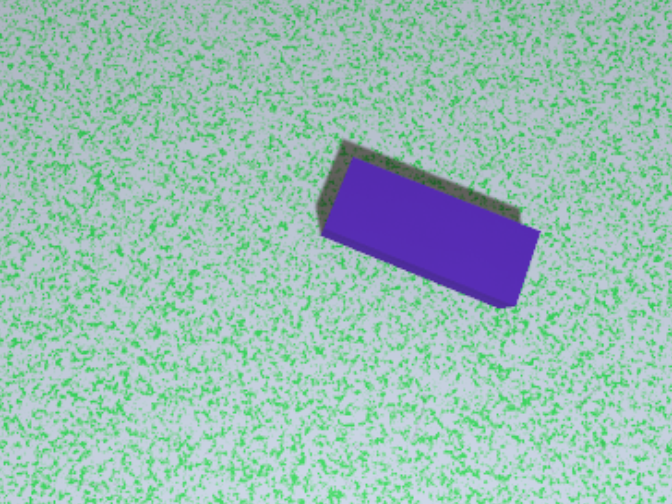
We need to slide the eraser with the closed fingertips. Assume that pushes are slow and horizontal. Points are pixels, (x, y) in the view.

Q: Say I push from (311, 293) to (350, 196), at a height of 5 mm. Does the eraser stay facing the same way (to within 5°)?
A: No
